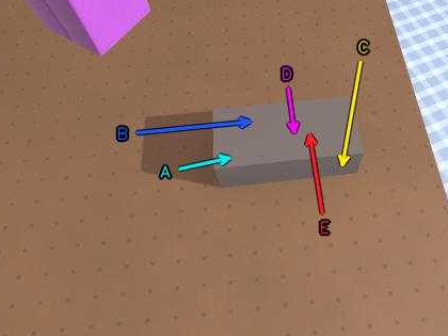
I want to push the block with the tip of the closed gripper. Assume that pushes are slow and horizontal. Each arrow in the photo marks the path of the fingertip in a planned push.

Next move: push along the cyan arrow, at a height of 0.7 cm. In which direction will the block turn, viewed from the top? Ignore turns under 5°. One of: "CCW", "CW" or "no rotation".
no rotation
